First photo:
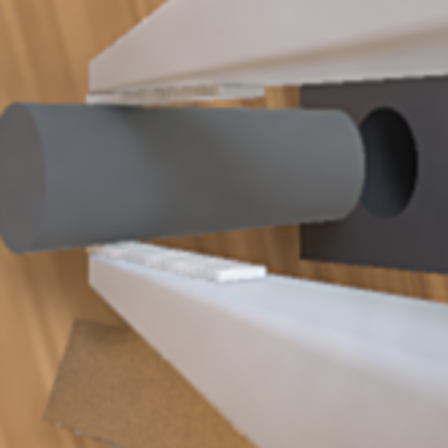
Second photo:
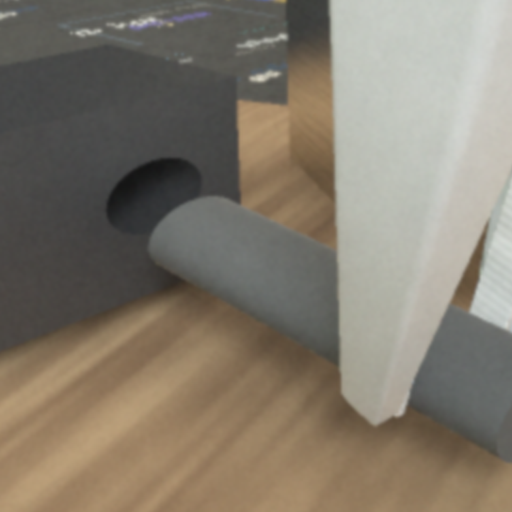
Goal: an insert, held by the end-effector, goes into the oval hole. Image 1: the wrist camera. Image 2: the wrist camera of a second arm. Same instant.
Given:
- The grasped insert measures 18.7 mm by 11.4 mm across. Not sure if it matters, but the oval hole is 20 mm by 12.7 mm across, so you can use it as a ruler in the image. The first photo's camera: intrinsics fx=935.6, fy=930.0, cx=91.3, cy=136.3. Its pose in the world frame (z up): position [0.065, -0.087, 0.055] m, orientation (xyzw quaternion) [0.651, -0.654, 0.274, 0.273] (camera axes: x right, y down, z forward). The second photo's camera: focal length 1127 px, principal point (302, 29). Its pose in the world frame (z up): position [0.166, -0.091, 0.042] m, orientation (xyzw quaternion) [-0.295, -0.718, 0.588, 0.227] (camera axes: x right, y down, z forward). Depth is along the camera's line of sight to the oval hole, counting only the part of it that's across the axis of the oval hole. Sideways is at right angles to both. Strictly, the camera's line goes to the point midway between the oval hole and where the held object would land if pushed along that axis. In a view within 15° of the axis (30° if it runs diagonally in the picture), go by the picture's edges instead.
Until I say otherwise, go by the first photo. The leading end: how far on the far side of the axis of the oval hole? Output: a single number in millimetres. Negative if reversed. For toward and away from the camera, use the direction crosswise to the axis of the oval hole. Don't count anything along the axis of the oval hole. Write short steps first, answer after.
The first photo: leading end at (334, 164), oval hole at (384, 162)
The second photo: leading end at (195, 231), oval hole at (155, 195)
Let g be the gap along the axis, d the offset away from the first photo's camera, and s the offset downward in the first photo
s ≈ -0.1 mm
In the first photo it looks 8.0 mm out along the axis: 0.46 g + 0.89 d = 8.0
In the second photo it looks 3.1 mm across the axis (down is positive): 0.81 d - 0.58 s = 3.1
Solving: g = 10.1 mm, d = 3.8 mm
Answer: 3.8
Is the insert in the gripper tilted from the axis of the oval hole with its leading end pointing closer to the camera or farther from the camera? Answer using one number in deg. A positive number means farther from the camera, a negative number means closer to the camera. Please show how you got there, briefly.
Leading end at (334, 164)
50 mm back along its center line: (122, 173)
If it were straight, that would be at (140, 174)
The difference has a component of 17.8 px farther from the camera
At about 5.55 px/mm, that's 17.8 / 5.55 = 3.2 mm
Its rear end leans asin(3.2 / 50) = 4° that way, so its leading end points closer to the camera
Answer: -4
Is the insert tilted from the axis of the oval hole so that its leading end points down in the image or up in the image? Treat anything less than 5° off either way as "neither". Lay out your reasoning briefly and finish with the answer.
Leading end at (334, 164)
50 mm back along its center line: (122, 173)
If it were straight, that would be at (140, 174)
The difference has a component of 1.2 px up in the image
At about 7.44 px/mm, that's 1.2 / 7.44 = 0.2 mm
Its rear end leans asin(0.2 / 50) = 0° that way
Answer: neither
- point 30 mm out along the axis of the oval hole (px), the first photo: (290, 167)
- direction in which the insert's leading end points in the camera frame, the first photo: [0.75, 0.00, 0.67]
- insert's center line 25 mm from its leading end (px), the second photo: (300, 286)
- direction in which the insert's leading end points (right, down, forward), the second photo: [-0.69, -0.20, 0.70]
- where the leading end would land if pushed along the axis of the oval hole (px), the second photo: (157, 216)
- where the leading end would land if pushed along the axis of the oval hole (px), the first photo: (364, 163)
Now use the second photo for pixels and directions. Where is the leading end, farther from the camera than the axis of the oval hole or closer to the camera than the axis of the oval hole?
farther
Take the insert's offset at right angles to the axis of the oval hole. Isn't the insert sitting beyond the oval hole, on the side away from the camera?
Yes
